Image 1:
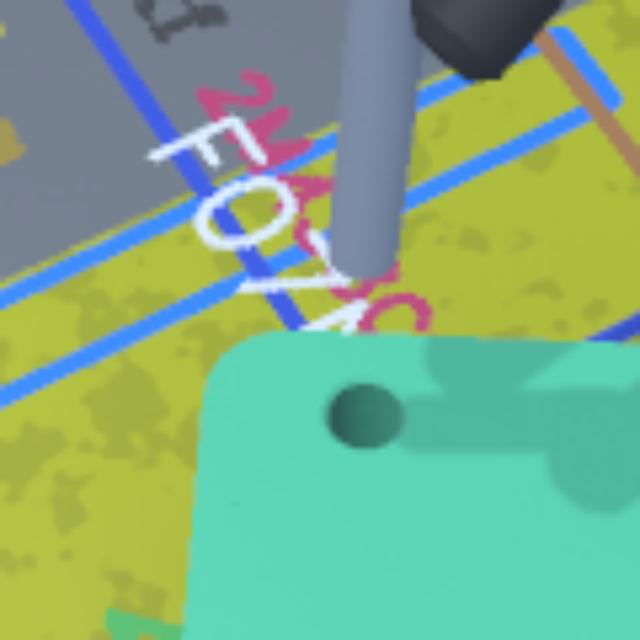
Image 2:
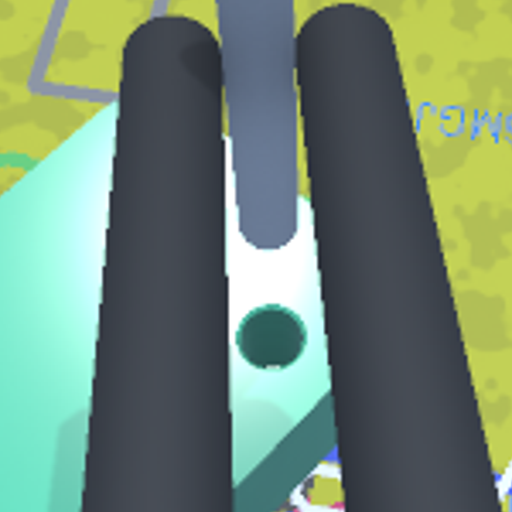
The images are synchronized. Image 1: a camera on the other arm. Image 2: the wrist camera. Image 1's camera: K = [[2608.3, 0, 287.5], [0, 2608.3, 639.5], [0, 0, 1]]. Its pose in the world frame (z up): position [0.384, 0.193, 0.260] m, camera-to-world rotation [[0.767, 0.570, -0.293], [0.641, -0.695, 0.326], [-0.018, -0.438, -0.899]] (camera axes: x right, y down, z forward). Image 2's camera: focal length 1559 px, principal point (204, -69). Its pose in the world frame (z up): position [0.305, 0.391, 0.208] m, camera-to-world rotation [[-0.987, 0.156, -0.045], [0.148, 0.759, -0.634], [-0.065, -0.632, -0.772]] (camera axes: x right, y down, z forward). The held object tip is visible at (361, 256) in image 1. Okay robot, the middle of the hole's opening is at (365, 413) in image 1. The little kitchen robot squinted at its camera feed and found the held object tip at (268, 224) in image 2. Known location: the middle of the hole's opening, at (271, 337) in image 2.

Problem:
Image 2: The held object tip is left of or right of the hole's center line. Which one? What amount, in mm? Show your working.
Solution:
Tip at (268, 224), hole at (271, 337)
Gap along the axis ≈ 28.9 mm
Pushed straight in, it lands at (276, 334)
Its miss has a component of 5.0 px right
Scale that way ≈ 7.83 px/mm
Offset = 5.0 / 7.83 = 0.6 mm
So: 0.6 mm right
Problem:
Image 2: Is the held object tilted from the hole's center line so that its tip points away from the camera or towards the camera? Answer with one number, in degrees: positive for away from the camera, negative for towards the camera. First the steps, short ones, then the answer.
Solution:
Tip at (268, 224)
30 mm back along its center line: (261, 98)
If it were straight, that would be at (258, 76)
The difference has a component of 22.1 px towards the camera
At about 8.54 px/mm, that's 22.1 / 8.54 = 2.6 mm
Its tail end leans asin(2.6 / 30) = 5° that way, so its tip points away from the camera
So: 5
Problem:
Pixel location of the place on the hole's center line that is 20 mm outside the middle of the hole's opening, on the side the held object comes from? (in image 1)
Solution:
(367, 309)
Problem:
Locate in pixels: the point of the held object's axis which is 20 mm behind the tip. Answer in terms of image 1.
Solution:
(376, 118)
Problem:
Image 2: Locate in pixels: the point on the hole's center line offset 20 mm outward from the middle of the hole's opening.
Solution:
(265, 263)
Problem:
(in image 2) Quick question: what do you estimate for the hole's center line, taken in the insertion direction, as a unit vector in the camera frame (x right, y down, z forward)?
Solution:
[0.06, 0.63, 0.77]
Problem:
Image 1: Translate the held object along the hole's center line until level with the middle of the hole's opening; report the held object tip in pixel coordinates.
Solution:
(359, 411)
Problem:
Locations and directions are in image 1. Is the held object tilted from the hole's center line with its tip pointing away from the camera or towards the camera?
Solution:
towards
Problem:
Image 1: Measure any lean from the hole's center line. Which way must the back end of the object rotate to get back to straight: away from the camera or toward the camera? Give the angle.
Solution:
Toward the camera, 4°
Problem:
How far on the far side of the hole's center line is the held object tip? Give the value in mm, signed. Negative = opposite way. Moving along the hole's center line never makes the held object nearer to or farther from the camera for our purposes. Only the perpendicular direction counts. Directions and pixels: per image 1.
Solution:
0.3
